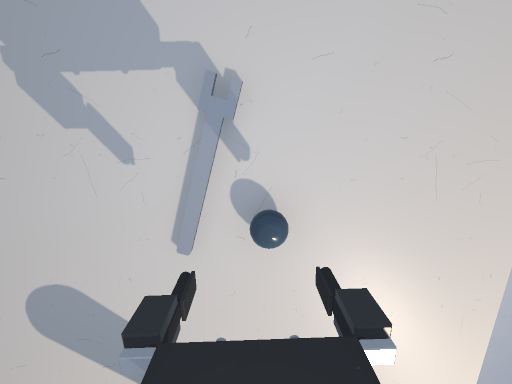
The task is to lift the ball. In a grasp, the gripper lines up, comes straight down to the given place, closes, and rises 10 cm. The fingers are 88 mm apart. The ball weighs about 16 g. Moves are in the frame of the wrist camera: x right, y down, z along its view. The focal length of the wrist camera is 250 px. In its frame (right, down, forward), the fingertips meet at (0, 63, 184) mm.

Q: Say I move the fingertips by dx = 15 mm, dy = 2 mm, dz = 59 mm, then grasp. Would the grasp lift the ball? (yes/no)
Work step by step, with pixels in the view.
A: Open fingertips: (226, 260) and (317, 256)
Their height above the table: 21 mm
Way in: clear.
Between the pads: nothing. They close 4 mm to the side of it.
Answer: no

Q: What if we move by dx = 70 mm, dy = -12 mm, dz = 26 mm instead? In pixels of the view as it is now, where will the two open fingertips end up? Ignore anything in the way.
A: (286, 253) and (390, 250)

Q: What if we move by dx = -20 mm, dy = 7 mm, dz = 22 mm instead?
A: (178, 278) and (285, 274)

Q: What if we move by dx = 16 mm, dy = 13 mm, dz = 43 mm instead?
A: (224, 276) and (321, 273)
